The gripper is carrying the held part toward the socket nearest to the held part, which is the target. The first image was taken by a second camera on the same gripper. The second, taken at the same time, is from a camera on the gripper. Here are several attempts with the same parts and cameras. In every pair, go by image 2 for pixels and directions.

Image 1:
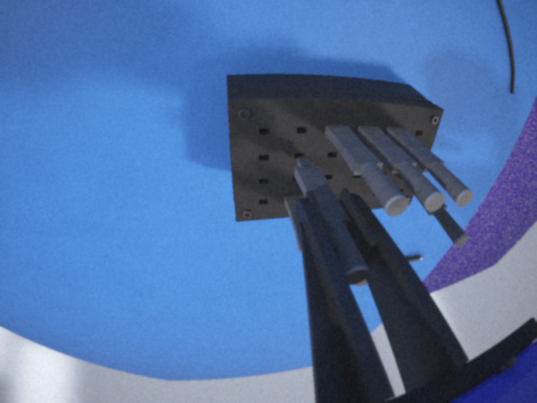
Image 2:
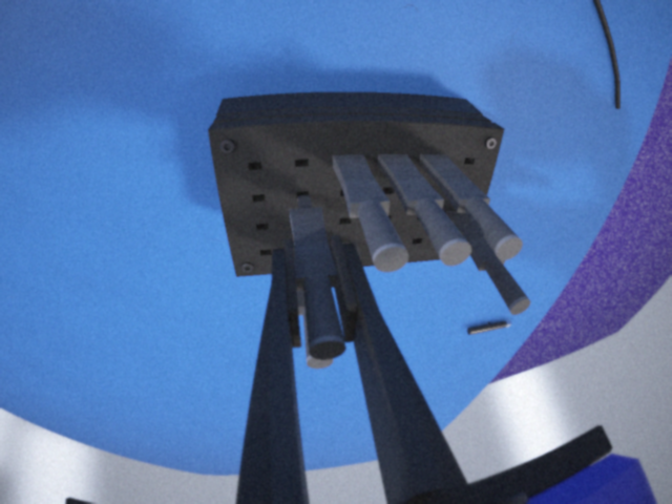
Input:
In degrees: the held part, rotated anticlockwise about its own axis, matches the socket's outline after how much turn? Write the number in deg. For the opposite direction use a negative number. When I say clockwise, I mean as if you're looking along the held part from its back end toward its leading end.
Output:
0
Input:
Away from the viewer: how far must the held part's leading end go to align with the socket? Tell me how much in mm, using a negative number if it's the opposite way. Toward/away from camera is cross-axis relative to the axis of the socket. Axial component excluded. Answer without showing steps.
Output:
0.0
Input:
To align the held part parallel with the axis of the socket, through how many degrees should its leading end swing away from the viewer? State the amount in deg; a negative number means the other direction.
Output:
0
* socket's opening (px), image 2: (302, 194)
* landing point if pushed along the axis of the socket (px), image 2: (303, 194)
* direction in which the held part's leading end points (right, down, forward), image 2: [-0.15, -0.63, 0.76]

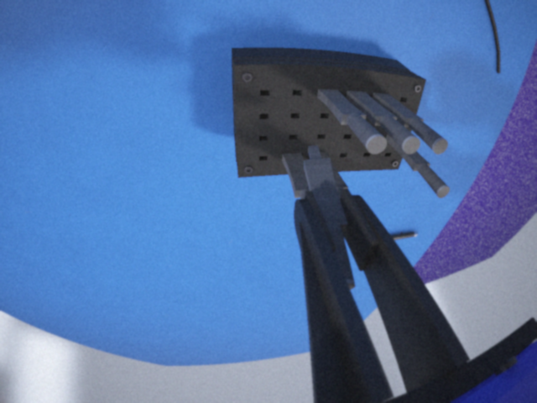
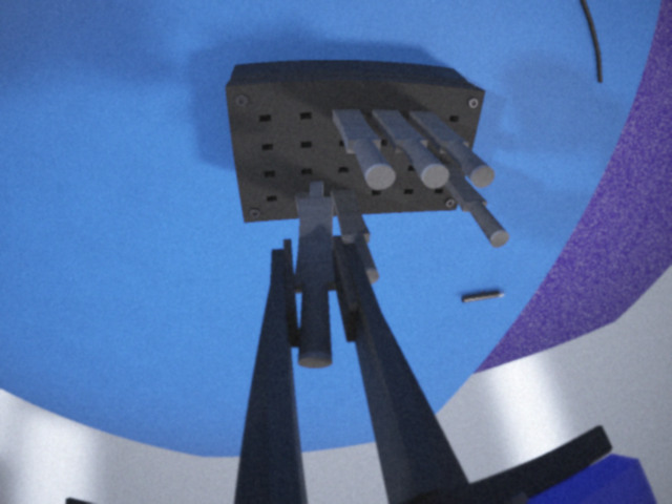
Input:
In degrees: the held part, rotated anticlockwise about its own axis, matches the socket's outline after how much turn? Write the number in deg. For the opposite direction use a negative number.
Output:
-8
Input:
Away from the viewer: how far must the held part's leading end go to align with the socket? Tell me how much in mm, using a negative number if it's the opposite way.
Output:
-2.8
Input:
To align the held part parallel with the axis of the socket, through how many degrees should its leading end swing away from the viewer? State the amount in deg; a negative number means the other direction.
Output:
7
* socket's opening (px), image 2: (306, 144)
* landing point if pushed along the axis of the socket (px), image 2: (310, 151)
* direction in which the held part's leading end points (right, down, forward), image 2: [-0.03, -0.76, 0.64]

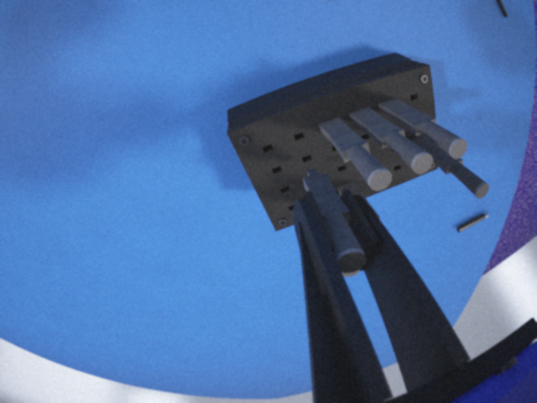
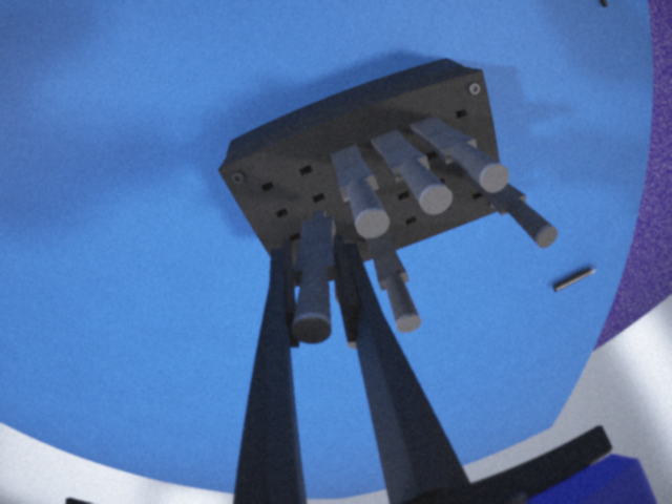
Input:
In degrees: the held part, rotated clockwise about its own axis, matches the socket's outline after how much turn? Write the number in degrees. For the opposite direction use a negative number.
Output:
-11
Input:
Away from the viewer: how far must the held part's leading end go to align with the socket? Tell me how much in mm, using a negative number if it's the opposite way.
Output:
-1.0
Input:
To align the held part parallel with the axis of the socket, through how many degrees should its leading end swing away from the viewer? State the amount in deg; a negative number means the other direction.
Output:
-7
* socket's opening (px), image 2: (318, 197)
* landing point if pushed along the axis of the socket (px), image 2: (318, 200)
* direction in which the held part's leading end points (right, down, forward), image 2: [-0.02, -0.46, 0.89]
